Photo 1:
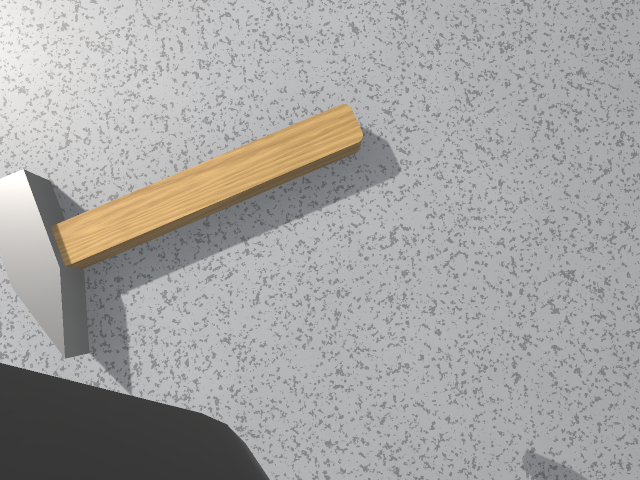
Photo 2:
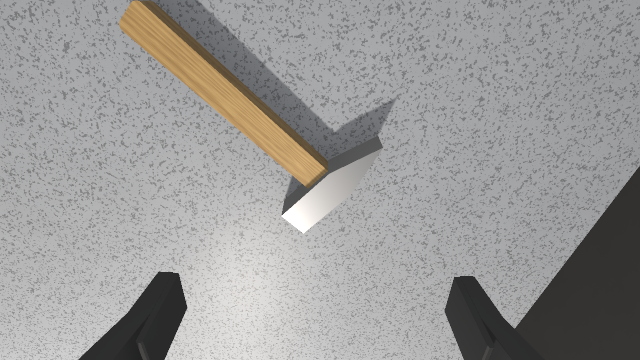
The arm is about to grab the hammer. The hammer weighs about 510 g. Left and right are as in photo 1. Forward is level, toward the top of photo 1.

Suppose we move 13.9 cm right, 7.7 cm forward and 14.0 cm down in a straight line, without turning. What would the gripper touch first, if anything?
Nothing
